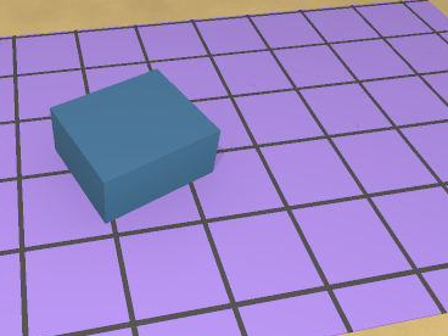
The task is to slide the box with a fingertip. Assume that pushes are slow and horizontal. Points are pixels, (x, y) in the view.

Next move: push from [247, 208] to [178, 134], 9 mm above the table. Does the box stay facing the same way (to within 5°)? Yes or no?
No
